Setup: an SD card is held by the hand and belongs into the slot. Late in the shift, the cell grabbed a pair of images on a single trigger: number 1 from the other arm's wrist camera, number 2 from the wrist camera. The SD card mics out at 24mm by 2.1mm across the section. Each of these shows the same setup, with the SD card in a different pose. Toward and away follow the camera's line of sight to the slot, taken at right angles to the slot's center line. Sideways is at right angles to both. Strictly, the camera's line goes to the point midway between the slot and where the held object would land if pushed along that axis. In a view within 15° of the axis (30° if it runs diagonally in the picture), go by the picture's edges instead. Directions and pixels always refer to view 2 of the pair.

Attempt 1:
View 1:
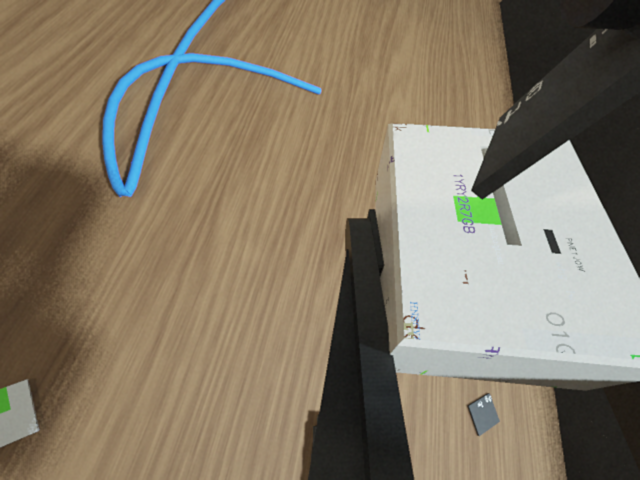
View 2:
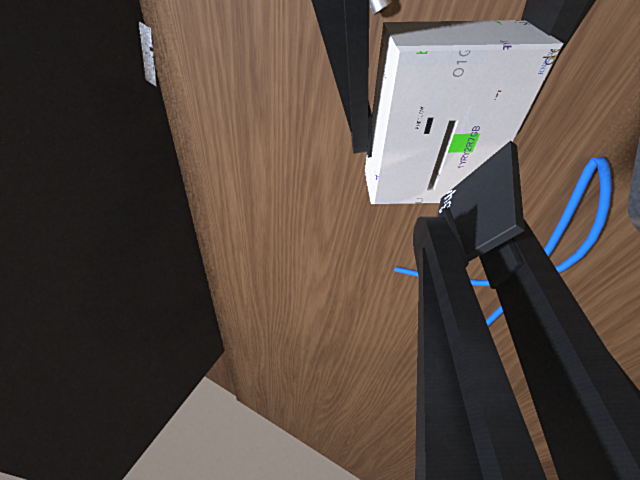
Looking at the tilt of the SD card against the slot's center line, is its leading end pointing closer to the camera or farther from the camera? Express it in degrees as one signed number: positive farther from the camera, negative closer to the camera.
15
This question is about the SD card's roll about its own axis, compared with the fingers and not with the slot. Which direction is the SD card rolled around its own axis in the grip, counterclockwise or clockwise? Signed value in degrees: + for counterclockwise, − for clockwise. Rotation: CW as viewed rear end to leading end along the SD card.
-27
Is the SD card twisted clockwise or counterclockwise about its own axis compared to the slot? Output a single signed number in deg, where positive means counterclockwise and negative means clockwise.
-27
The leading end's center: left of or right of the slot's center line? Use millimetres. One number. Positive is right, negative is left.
6
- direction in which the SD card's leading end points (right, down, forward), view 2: [0.36, -0.69, 0.63]

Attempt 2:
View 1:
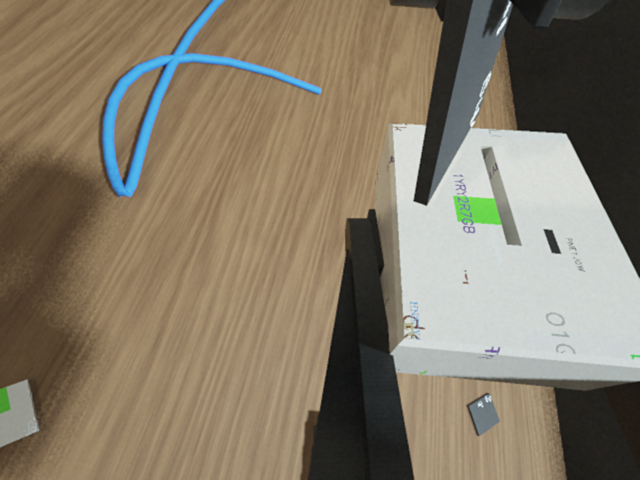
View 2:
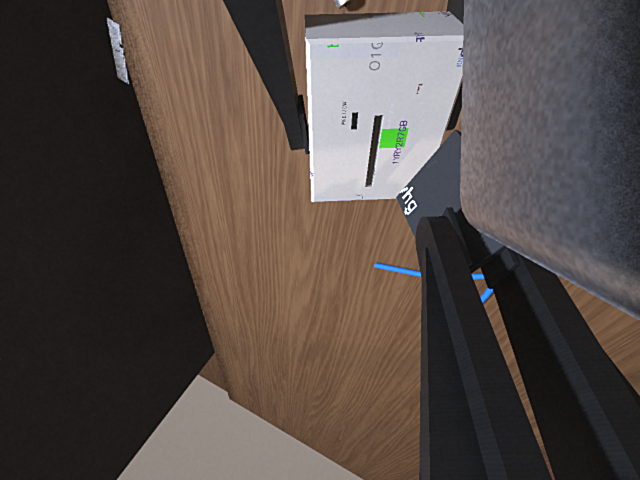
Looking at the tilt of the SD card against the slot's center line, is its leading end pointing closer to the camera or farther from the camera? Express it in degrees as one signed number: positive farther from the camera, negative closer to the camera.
-6
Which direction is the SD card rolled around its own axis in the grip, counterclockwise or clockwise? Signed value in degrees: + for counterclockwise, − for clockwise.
-27
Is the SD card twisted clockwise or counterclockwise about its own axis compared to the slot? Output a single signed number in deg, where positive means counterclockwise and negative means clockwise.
-27
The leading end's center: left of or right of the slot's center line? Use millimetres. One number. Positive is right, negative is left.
12
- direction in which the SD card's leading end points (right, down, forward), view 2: [-0.18, -0.78, 0.60]

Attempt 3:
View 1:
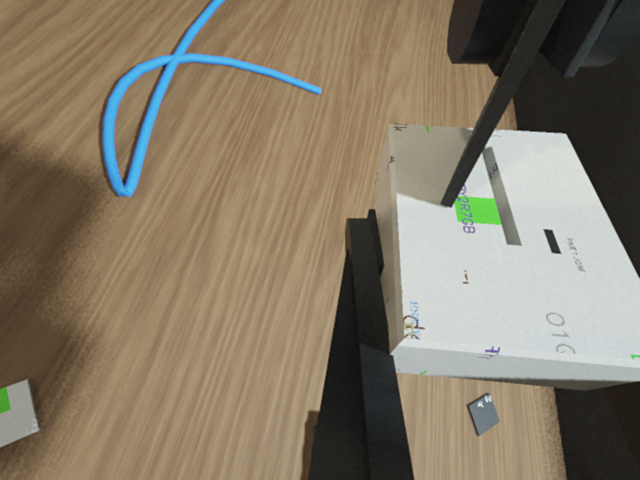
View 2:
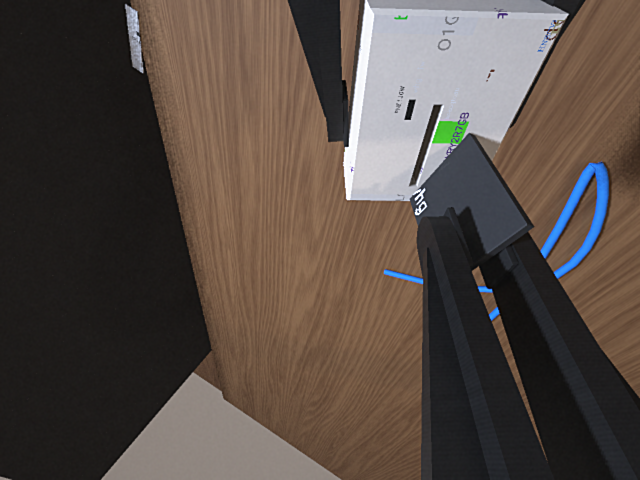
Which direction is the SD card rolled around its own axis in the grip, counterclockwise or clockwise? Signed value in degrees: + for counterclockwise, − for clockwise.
-26
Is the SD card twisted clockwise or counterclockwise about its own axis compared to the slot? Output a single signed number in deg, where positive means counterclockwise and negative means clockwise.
-24
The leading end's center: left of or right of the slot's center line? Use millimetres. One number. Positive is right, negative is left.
2
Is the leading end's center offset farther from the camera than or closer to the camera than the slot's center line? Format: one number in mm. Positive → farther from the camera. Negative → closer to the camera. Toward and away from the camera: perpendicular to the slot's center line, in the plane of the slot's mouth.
8
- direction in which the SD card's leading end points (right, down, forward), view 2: [-0.02, -0.75, 0.66]

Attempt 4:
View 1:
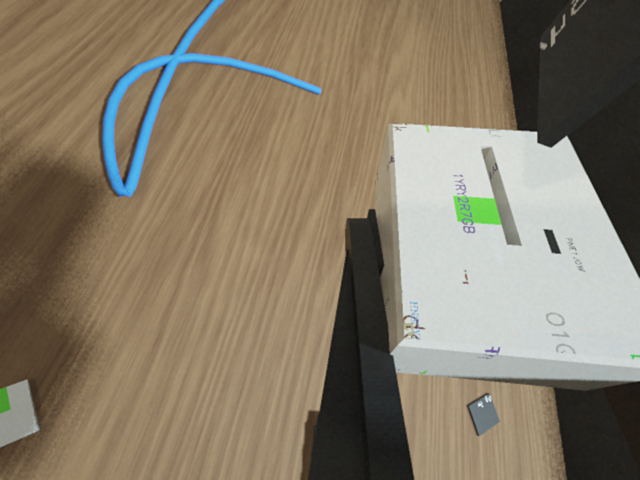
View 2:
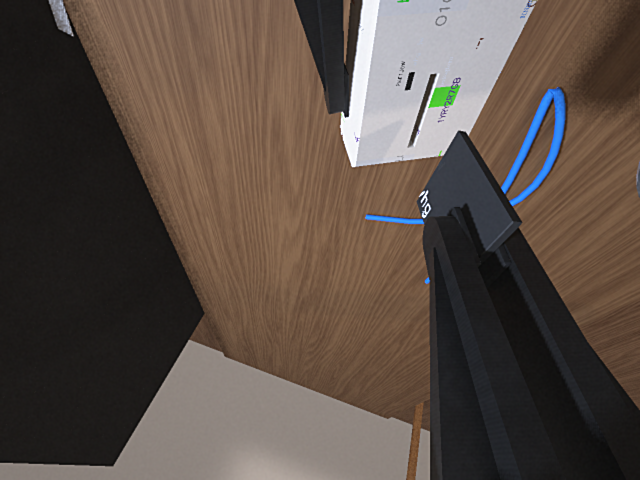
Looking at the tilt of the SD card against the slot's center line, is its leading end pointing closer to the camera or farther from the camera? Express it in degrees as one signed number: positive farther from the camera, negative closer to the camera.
13
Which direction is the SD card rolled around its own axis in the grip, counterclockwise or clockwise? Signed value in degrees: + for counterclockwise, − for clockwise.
-12
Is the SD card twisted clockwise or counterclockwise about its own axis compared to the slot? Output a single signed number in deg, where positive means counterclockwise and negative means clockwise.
-12
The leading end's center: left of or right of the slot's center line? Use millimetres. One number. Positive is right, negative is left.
-3
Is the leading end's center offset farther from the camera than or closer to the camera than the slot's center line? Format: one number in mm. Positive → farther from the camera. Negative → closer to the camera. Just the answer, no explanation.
4
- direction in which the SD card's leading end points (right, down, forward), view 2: [-0.02, -0.75, 0.66]
